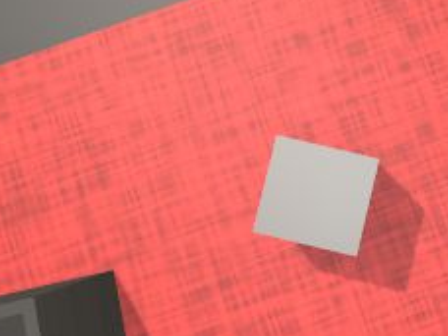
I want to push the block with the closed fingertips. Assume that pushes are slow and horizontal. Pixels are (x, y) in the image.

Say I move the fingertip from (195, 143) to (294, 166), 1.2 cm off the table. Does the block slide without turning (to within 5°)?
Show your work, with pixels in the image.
In the image, it goes mostly right.
The center of mass is at (323, 193).
The push's line passes above the center of mass.
Pushing right, above the center of mass, turns it clockwise.
Answer: No
